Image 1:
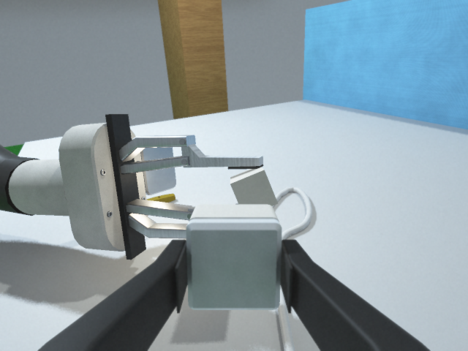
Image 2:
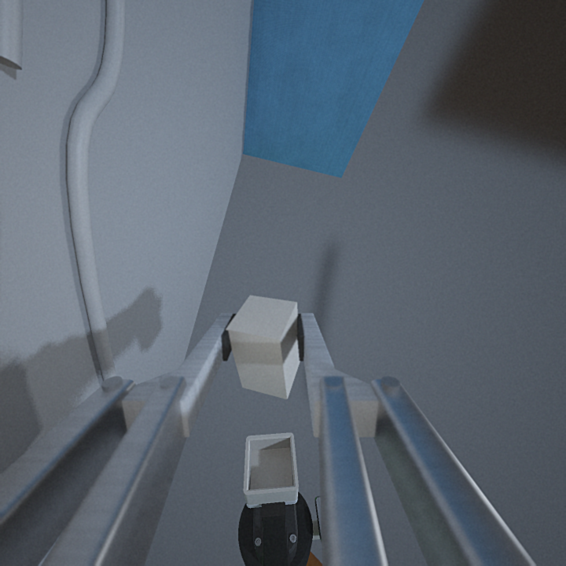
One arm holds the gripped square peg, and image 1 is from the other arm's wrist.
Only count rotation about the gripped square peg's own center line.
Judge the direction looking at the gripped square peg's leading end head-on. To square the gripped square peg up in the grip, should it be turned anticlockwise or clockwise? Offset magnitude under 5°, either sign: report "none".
clockwise
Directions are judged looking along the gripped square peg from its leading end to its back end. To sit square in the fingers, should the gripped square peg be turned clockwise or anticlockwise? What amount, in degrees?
18° clockwise
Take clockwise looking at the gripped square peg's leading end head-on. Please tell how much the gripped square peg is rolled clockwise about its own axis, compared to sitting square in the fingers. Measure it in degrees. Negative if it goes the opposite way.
-18
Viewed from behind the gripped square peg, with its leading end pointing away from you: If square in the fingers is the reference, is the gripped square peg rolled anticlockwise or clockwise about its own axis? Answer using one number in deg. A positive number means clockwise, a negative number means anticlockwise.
18
